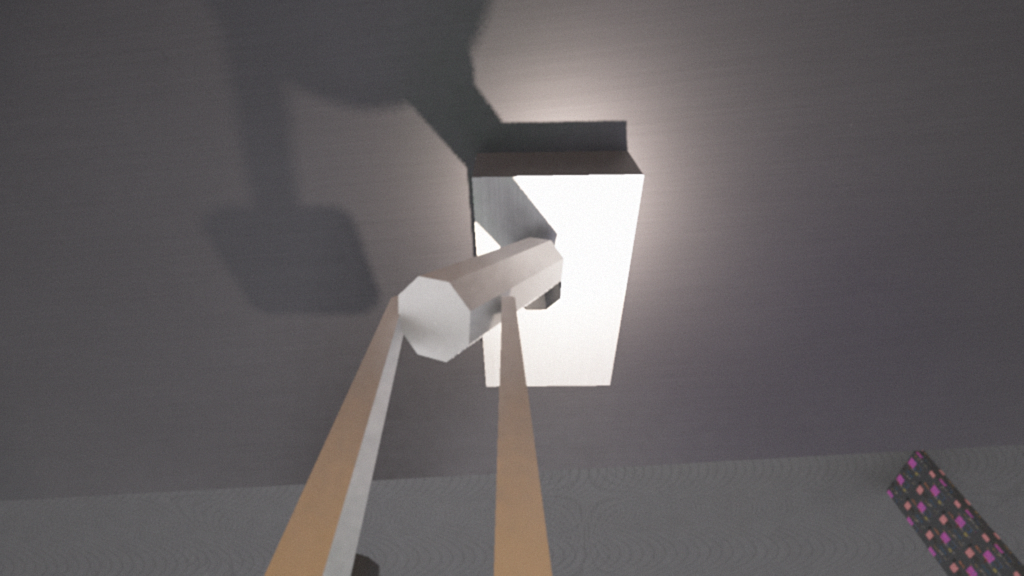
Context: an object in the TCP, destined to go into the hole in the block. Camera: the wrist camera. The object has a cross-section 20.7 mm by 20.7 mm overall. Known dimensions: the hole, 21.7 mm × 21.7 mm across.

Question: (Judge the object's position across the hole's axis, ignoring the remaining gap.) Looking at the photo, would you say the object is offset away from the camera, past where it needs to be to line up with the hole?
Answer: No
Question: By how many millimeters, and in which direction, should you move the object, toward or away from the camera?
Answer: 18.4 mm away from the camera
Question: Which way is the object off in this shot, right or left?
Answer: It's off to the right.
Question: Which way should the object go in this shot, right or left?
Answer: It should go left.
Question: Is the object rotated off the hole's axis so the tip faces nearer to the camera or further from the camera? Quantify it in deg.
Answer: Further, 23°
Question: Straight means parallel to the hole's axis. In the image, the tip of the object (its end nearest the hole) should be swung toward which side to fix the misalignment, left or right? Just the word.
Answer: left
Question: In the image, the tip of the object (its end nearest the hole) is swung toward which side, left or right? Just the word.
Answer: right
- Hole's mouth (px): (536, 290)
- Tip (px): (538, 264)
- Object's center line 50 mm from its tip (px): (478, 296)
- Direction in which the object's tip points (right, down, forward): [0.40, -0.23, 0.89]
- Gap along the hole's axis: 8.4 mm
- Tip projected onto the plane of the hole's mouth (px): (537, 253)
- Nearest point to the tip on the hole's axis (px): (537, 302)
